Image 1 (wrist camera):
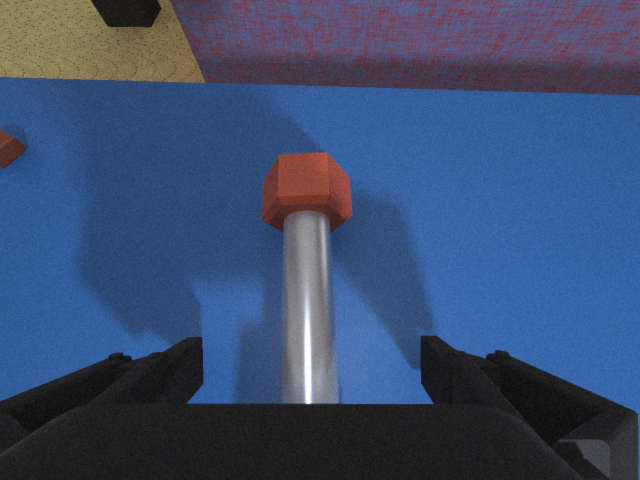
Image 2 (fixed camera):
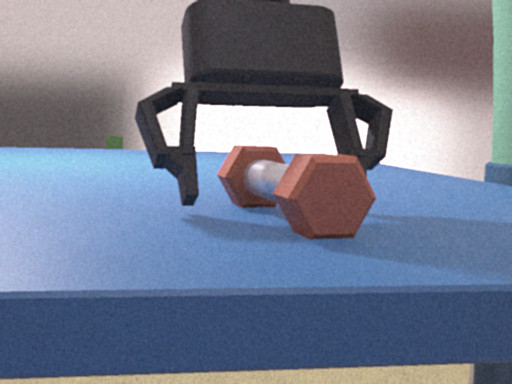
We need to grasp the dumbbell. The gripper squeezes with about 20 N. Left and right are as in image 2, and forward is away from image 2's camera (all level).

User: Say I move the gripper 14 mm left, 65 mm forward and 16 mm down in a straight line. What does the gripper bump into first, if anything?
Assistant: The table
